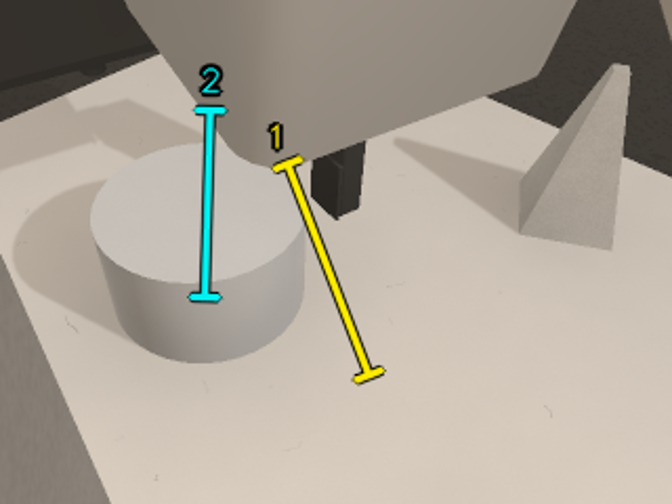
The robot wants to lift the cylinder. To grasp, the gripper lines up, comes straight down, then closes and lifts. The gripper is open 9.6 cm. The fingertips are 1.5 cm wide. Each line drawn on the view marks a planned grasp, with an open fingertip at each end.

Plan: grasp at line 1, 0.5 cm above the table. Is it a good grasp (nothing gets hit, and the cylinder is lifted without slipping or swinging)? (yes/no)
no
